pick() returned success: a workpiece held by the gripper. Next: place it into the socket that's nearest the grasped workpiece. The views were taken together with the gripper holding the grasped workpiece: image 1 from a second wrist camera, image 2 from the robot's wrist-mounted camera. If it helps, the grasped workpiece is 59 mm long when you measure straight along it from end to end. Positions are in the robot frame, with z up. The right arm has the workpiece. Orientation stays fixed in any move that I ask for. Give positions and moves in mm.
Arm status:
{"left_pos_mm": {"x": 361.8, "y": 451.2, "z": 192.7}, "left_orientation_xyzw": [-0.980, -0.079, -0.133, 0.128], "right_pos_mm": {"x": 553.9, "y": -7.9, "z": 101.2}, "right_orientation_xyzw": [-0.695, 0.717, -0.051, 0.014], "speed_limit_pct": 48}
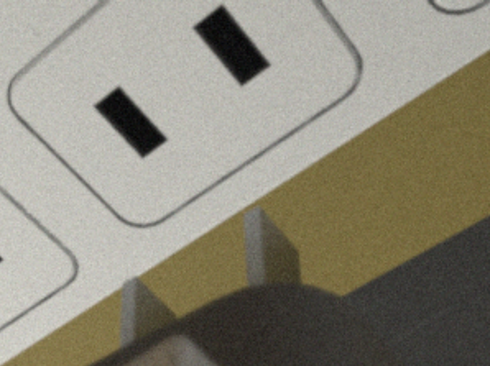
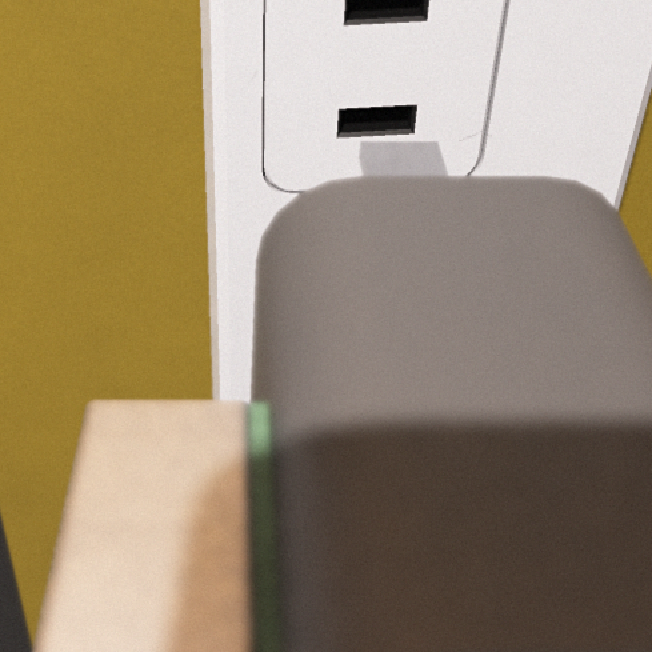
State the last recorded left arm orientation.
[-0.980, -0.079, -0.133, 0.128]

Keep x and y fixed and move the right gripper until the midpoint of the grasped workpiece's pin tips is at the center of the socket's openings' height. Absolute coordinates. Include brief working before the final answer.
Now at {"x": 553.9, "y": -7.9, "z": 101.2}
Move by {"x": 0.0, "y": 0.0, "z": -25.3}
x: 553.9 + 0.0 = 553.9
y: -7.9 + 0.0 = -7.9
z: 101.2 - 25.3 = 75.9
Answer: {"x": 553.9, "y": -7.9, "z": 75.9}
